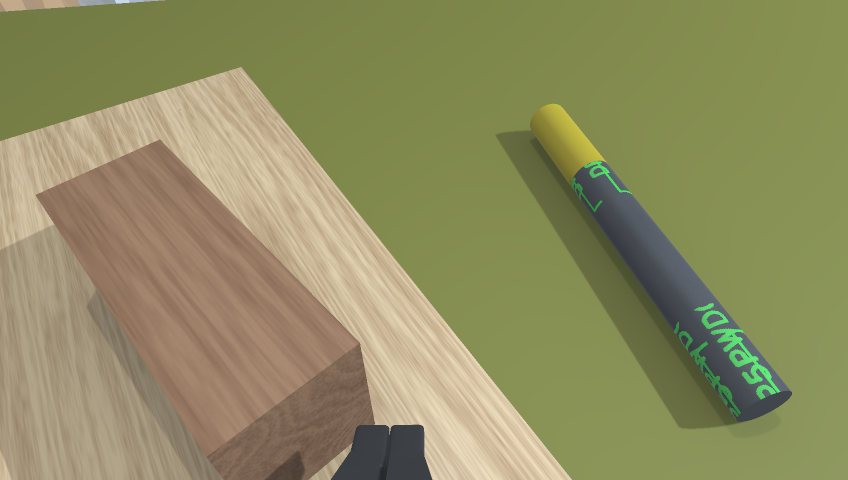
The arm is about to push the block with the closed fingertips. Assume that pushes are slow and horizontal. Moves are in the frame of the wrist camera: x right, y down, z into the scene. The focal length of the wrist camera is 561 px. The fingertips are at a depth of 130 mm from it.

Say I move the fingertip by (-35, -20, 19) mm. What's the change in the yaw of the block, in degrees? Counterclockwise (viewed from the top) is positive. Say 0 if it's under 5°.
0

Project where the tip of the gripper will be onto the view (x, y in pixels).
(264, 356)

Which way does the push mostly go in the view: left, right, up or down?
left

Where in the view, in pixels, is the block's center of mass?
(202, 307)

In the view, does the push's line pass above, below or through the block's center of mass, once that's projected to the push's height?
Through it
